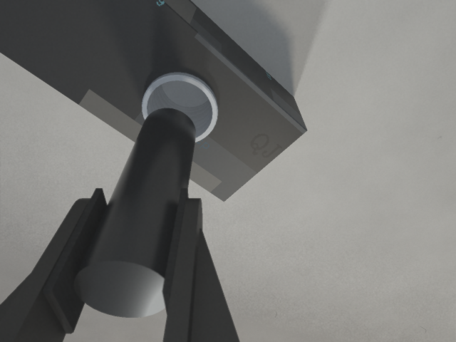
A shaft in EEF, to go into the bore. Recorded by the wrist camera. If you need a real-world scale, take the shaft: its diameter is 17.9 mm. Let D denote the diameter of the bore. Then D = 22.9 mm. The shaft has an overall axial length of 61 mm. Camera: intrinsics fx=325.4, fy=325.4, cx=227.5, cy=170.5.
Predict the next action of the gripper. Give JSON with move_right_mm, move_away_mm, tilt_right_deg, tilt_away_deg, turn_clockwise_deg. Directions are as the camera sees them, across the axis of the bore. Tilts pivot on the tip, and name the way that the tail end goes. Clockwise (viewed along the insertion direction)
{"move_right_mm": 1.5, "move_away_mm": -4.5, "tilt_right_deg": 0, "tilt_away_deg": 0, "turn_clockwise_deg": 0}
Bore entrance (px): (179, 112)
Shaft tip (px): (169, 132)
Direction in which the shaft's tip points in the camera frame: [0.00, -0.59, 0.81]
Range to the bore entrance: 11.7 cm
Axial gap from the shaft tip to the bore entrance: 7.6 mm
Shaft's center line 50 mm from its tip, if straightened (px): (135, 247)
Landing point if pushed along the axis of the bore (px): (172, 121)
